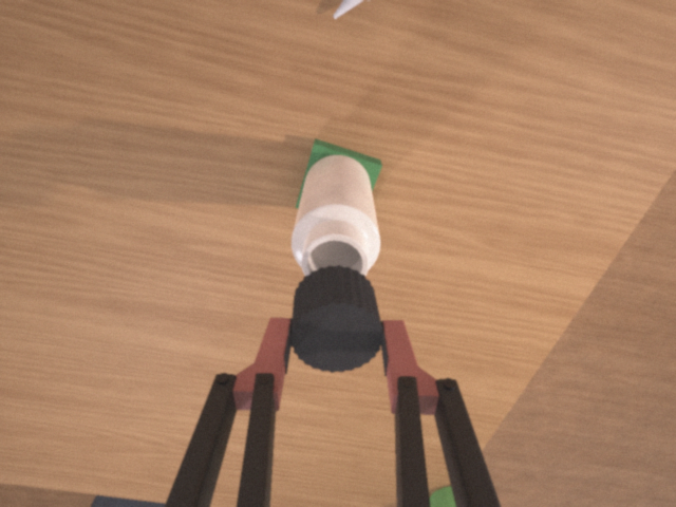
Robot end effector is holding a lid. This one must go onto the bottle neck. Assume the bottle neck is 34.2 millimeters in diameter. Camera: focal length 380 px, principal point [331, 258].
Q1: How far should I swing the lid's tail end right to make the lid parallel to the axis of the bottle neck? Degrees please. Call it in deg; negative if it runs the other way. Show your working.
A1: Leading end at [334, 299]
20 mm back along its center line: [336, 327]
If it were straight, that would be at [333, 326]
The difference has a component of 2.5 px right
At about 2.23 px/mm, that's 2.5 / 2.23 = 1.1 mm
Its tail end leans asin(1.1 / 20) = 3° that way, so its leading end points left
Answer: -3
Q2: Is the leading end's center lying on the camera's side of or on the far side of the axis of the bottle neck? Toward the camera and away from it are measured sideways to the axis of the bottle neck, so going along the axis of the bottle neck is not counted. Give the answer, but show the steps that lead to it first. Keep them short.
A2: Leading end at [334, 299], bottle neck at [335, 264]
Gap along the axis ≈ 11.6 mm
Pushed straight on, it lands at [334, 285]
Its miss has a component of 21.0 px away from the camera
Scale that way ≈ 1.63 px/mm
Offset = 21.0 / 1.63 = 12.9 mm
Answer: far side
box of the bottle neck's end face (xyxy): [302, 236, 367, 291]
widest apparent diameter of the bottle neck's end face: 65 px
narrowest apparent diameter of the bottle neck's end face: 55 px
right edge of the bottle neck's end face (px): [367, 265]
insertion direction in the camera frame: [0.02, -0.52, 0.85]
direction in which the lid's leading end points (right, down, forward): [-0.03, -0.52, 0.85]
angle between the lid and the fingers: 3°
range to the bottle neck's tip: 19.1 cm
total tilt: 3°
